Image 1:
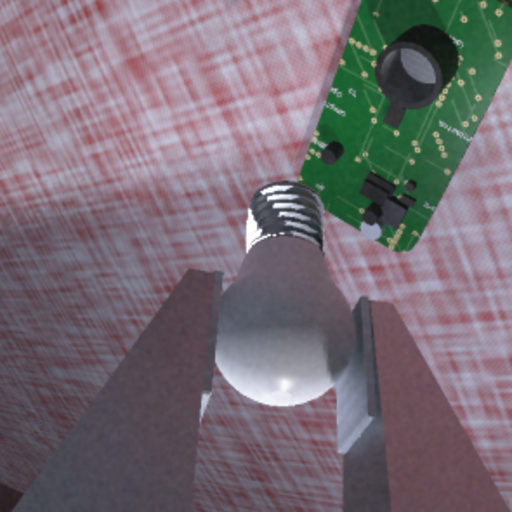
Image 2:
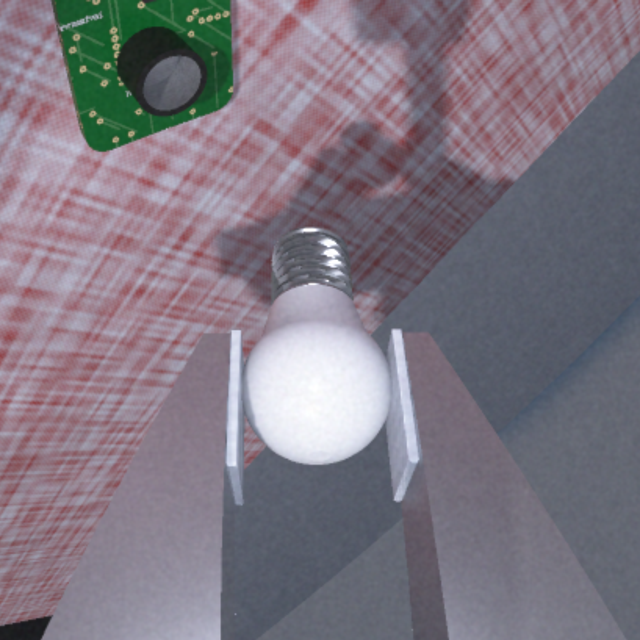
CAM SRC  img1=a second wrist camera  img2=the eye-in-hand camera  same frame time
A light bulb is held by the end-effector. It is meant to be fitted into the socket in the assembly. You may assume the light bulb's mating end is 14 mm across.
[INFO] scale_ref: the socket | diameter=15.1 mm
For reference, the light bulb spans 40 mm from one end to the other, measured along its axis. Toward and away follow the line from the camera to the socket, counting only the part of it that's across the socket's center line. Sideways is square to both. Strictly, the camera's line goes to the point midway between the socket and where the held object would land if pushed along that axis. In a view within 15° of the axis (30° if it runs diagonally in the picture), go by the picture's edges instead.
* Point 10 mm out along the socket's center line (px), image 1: (393, 90)
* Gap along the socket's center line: 65 mm
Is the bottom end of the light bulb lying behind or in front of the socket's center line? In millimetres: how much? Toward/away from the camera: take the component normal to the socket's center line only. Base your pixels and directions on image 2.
In front, 1 mm
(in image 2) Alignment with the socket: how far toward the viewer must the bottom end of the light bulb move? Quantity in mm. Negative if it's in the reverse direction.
-1
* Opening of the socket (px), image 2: (172, 83)
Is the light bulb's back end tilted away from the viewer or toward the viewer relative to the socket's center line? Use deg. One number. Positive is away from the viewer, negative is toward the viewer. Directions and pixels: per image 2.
-17
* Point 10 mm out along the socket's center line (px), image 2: (188, 102)
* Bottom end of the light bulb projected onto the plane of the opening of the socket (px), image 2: (167, 85)
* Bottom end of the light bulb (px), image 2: (310, 252)
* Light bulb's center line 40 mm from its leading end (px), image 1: (281, 395)
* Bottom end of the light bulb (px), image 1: (286, 205)
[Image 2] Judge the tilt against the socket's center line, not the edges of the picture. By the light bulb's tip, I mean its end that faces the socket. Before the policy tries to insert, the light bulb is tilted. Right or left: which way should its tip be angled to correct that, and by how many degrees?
Left, 26 degrees
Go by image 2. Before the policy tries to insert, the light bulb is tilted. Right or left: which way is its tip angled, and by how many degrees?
Right, 26 degrees
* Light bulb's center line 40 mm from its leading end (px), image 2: (319, 455)
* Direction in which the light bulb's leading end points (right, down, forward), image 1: [0.03, -0.60, 0.80]
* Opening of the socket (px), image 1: (407, 76)
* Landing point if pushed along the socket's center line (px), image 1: (412, 78)
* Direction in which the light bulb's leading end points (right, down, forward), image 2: [-0.06, -0.83, 0.55]
